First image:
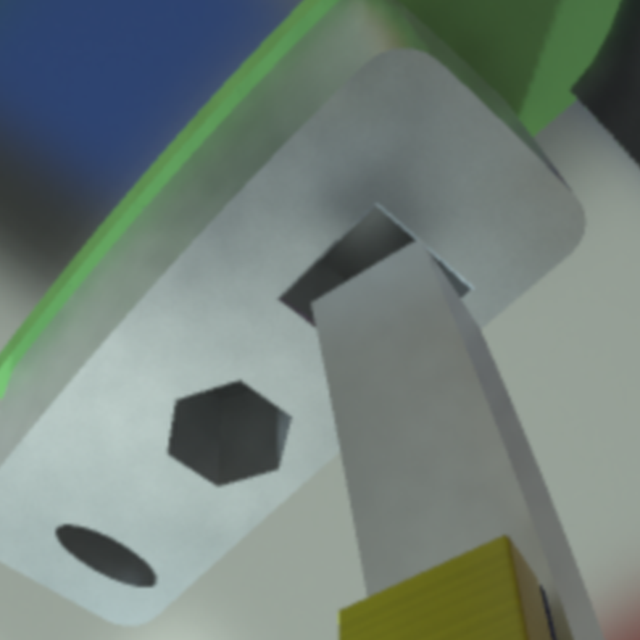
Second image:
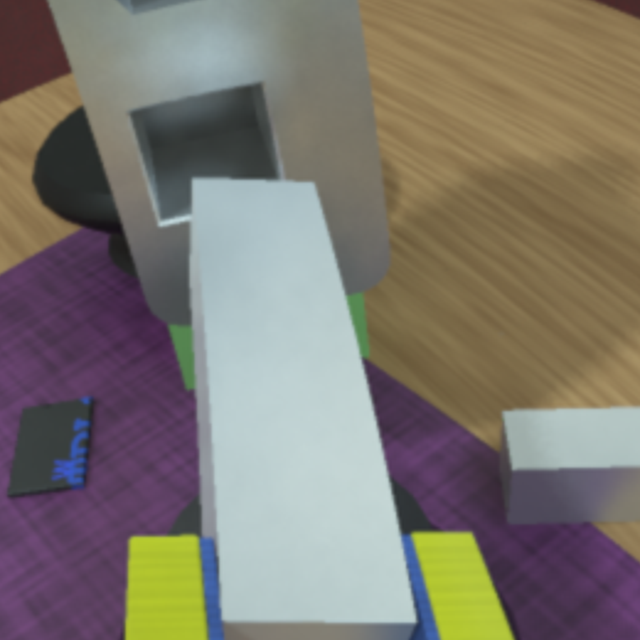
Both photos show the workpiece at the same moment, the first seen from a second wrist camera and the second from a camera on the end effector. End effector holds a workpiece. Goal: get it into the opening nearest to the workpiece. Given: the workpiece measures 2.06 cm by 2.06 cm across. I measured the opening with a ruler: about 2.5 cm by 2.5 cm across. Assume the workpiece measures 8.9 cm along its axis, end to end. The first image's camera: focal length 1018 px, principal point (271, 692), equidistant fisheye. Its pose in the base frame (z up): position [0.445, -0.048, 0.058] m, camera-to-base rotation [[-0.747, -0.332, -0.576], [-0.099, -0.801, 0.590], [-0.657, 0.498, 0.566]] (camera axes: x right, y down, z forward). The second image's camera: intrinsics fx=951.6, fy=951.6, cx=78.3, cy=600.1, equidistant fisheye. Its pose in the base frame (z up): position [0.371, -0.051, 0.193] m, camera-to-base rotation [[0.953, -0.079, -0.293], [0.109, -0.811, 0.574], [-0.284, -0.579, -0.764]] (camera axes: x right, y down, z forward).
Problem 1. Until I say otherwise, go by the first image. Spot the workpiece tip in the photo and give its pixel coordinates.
(397, 315)

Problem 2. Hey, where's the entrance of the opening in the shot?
(377, 293)

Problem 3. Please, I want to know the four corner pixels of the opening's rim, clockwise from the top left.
(282, 298), (376, 206), (472, 291), (378, 373)

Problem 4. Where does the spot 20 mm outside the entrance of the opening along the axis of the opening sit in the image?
(389, 346)

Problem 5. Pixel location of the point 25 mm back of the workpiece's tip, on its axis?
(425, 399)

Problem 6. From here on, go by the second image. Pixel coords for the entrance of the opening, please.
(209, 155)

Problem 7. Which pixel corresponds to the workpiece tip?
(249, 230)

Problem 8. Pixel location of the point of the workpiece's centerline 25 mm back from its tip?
(263, 314)

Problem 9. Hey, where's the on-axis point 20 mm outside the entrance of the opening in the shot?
(222, 205)

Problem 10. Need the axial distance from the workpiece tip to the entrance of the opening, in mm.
20.8

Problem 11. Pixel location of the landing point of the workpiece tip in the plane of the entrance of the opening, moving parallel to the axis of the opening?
(234, 176)

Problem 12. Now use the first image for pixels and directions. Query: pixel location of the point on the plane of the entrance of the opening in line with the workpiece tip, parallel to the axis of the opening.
(384, 262)

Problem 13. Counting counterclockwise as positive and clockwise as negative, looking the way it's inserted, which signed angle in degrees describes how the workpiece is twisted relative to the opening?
-14°

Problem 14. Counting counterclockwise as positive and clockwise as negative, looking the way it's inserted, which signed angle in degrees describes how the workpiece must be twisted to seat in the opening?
14°

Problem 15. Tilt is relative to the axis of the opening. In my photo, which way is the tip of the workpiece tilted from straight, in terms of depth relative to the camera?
Toward the camera

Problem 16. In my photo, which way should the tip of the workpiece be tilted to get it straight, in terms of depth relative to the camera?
Away from the camera

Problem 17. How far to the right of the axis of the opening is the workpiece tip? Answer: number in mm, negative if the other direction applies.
2.5

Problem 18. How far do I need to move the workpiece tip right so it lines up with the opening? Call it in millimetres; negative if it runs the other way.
-2.5

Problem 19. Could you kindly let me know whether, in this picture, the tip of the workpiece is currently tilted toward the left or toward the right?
The tip is tilted toward the left.

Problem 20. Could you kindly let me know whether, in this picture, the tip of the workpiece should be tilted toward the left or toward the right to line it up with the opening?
The tip should be tilted toward the right.

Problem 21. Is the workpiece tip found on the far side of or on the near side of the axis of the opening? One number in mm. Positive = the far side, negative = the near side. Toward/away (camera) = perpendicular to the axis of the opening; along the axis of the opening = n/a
-6.1

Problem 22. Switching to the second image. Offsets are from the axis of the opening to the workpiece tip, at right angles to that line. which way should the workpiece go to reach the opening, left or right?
left

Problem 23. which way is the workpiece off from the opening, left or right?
right
